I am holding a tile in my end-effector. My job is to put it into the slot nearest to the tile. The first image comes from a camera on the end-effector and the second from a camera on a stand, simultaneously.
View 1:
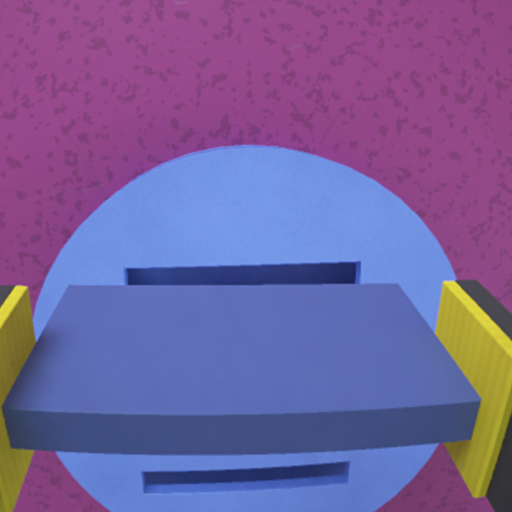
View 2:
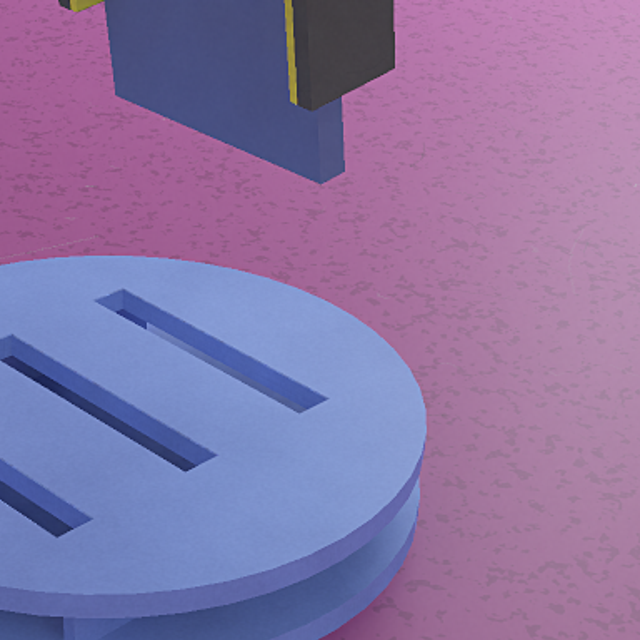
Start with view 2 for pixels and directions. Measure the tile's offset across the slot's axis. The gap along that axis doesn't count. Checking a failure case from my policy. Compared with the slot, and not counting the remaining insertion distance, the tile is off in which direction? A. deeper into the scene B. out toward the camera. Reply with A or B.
A
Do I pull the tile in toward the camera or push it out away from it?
Pull it in toward the camera, 9.9 mm.
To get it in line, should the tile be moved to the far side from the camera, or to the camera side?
To the camera side, 9.9 mm.
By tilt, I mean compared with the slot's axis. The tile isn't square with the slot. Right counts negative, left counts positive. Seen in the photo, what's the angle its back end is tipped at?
6°
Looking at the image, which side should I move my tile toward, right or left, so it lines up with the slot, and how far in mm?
Left, 2.7 mm
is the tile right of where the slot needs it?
yes
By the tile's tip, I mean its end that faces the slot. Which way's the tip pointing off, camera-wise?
Away from the camera.
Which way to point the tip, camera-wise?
Toward the camera.
